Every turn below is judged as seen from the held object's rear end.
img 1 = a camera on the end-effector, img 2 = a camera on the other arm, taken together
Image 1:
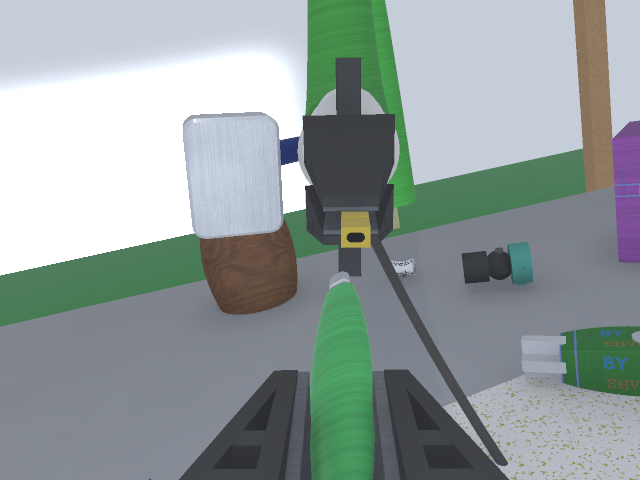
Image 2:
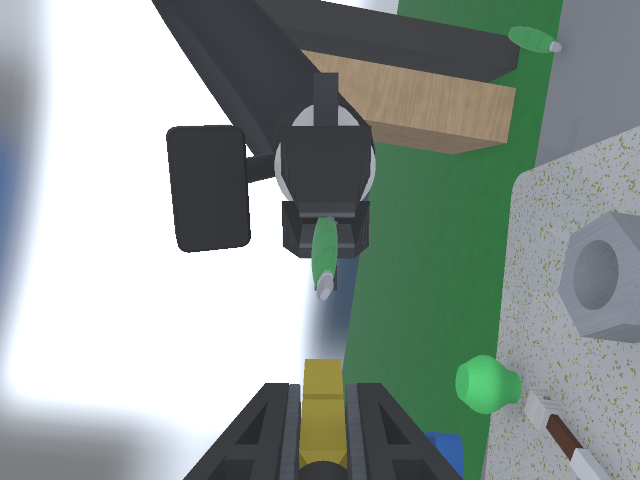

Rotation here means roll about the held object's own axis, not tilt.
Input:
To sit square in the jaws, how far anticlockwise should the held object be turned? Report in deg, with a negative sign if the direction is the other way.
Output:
-29

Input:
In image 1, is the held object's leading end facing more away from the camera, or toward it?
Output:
Away

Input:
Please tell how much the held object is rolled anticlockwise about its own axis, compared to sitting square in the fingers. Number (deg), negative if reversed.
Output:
+29
